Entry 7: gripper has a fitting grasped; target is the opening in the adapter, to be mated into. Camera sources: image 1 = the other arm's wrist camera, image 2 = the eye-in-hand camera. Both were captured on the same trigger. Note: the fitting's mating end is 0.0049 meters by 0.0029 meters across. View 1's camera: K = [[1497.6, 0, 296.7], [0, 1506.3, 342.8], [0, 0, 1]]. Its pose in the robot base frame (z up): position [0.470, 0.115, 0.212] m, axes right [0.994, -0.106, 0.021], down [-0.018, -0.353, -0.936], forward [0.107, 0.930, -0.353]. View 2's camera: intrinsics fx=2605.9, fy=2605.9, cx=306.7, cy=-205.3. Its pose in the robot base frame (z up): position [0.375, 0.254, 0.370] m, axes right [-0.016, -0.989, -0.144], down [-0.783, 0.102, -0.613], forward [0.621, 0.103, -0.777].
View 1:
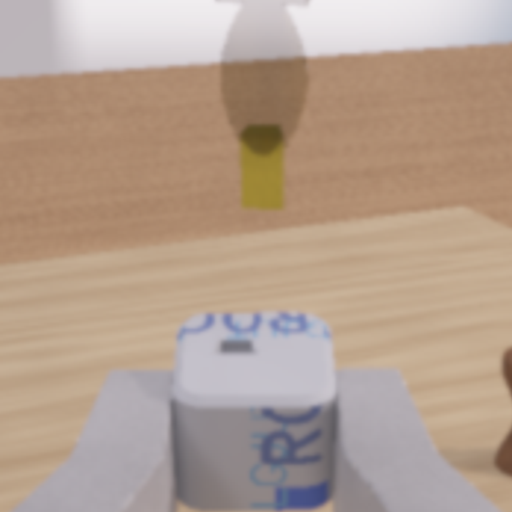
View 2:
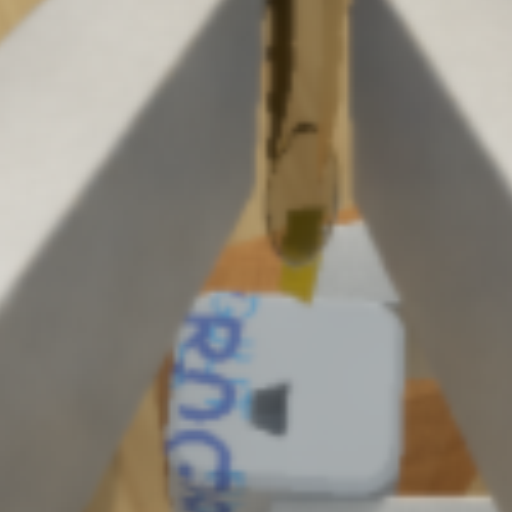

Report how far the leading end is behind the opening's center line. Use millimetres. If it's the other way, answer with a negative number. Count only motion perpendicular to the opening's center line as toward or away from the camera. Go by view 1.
-2.5

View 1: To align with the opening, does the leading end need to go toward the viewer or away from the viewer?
Away

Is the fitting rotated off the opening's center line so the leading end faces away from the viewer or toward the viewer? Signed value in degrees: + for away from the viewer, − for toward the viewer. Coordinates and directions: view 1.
0

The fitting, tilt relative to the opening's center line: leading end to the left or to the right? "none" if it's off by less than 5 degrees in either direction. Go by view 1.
none

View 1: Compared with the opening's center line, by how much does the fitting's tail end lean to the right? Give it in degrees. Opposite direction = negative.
0
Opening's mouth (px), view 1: (234, 345)
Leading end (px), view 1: (263, 204)
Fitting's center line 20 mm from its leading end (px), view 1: (263, 36)
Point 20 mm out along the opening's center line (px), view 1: (232, 196)
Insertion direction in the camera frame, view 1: [-0.01, 0.87, 0.50]
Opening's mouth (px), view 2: (269, 408)
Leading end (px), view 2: (300, 278)
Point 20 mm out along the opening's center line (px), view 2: (269, 315)
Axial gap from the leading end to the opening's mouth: 20.1 mm
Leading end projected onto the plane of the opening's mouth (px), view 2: (297, 374)
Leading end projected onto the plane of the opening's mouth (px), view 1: (264, 355)
